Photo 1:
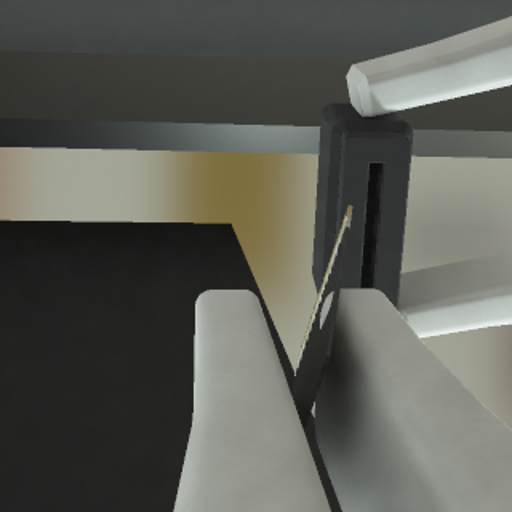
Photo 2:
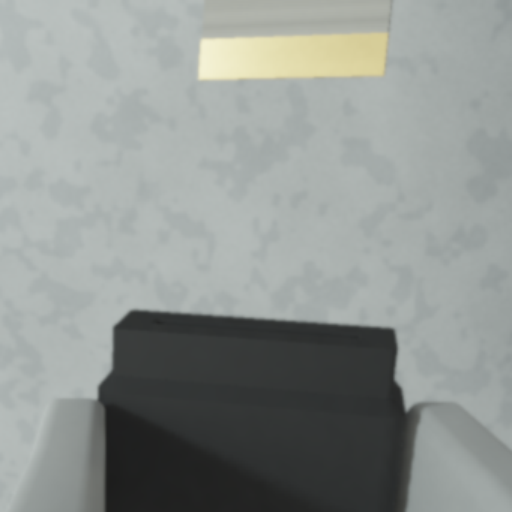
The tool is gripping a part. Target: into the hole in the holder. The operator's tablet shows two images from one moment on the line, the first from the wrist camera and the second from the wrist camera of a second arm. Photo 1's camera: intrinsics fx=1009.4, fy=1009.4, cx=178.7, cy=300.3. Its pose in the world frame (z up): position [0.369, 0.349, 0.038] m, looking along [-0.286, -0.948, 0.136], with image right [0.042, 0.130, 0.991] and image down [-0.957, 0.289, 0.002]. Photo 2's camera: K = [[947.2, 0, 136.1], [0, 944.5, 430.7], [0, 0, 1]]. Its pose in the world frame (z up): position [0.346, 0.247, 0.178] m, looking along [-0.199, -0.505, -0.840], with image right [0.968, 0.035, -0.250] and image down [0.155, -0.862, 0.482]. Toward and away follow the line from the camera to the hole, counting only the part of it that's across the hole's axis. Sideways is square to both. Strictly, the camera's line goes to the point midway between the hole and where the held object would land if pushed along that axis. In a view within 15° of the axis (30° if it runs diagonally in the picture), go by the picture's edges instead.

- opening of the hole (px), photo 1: (371, 233)
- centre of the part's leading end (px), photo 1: (326, 277)
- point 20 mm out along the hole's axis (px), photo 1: (392, 274)
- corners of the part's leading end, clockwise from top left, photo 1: (347, 207), (352, 208), (305, 344), (301, 343)
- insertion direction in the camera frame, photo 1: [0.04, -0.34, 0.94]
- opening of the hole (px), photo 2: (255, 328)
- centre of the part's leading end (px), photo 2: (288, 77)
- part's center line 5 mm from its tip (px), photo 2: (292, 26)
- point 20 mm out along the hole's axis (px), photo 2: (268, 127)
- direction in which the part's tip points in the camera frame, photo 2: [-0.06, 0.98, 0.20]
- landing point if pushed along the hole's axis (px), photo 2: (271, 310)
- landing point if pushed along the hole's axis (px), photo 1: (310, 226)

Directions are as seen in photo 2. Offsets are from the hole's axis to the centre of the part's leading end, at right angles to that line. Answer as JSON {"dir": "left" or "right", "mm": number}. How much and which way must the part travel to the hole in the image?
{"dir": "left", "mm": 1.6}

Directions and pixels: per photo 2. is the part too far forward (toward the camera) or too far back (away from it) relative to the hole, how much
too far back, 9.0 mm

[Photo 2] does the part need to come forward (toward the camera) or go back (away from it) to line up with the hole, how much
forward, 9.0 mm

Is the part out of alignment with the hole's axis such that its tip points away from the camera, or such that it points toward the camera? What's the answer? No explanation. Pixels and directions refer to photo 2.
toward

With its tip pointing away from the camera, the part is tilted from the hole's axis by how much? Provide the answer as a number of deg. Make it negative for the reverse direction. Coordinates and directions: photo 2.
-9

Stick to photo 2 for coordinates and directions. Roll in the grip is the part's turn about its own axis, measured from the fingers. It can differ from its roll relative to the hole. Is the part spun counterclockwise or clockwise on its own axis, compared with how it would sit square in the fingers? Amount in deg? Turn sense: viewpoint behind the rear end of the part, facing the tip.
clockwise, 14°

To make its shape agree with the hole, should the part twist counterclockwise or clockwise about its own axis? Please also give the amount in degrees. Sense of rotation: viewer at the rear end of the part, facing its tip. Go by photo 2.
counterclockwise, 14°

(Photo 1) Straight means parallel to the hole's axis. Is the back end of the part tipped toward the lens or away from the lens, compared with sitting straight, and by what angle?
Toward the lens, 4°

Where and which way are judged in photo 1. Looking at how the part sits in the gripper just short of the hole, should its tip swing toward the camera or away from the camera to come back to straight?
Its tip should swing 4° toward the camera.
